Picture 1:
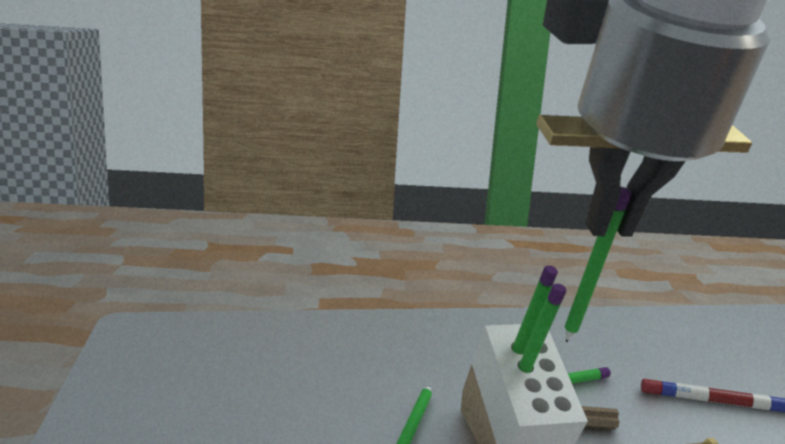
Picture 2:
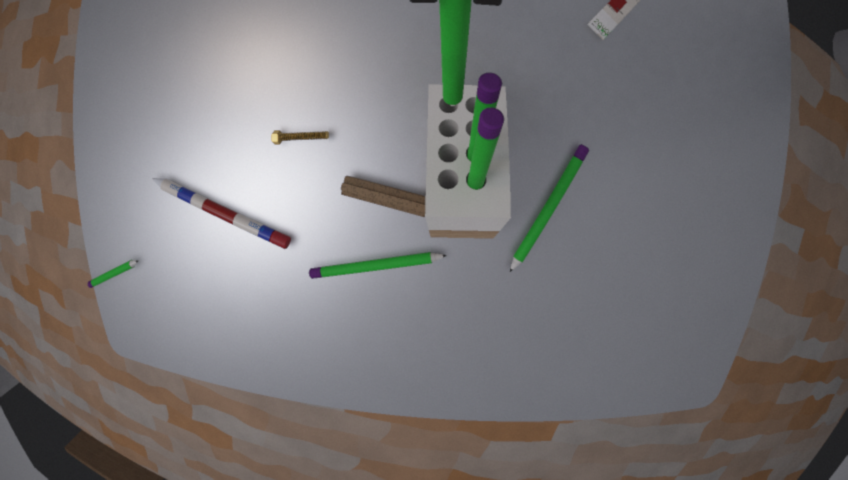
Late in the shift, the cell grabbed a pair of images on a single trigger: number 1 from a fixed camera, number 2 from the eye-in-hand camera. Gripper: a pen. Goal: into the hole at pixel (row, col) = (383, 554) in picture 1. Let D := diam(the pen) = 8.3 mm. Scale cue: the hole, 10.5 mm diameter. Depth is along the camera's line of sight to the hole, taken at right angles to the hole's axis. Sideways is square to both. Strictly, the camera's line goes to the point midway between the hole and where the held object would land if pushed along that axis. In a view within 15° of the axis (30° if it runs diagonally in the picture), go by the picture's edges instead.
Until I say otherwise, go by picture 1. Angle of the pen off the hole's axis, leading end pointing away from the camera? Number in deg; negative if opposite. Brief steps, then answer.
If it were straight, the pen would be seen about 45° from end-on
It's seen about 50° from end-on
Its tail end leans 50 - 45 = 5° away from the camera, so its leading end points towards the camera
Answer: -5
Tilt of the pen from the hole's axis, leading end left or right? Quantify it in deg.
Right, 4°
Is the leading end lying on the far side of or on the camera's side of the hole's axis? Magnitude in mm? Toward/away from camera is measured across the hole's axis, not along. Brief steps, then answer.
Picture 1: leading end at (566, 342), hole at (554, 383)
Picture 2: leading end at (452, 105), hole at (448, 128)
Let g be the gap along the axis, d the offset away from picture 1's camera, and s the offset to the right in picture 1
s ≈ -4.3 mm
In picture 1 it looks 24.4 mm out along the axis: 0.66 g + 0.75 d + 0.01 s = 24.4
In picture 2 it looks 9.8 mm out along the axis: 0.42 g - 0.71 d + 0.57 s = 9.8
Solving: g = 33.9 mm, d = 2.8 mm
Answer: Far side, 2.8 mm
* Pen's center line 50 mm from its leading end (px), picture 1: (591, 275)
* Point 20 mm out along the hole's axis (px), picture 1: (564, 363)
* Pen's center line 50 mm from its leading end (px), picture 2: (454, 47)
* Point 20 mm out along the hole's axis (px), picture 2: (448, 110)
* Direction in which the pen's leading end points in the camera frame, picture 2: [0.06, 0.04, 1.00]
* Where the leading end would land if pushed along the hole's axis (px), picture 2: (451, 136)
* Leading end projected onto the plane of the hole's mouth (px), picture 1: (549, 377)
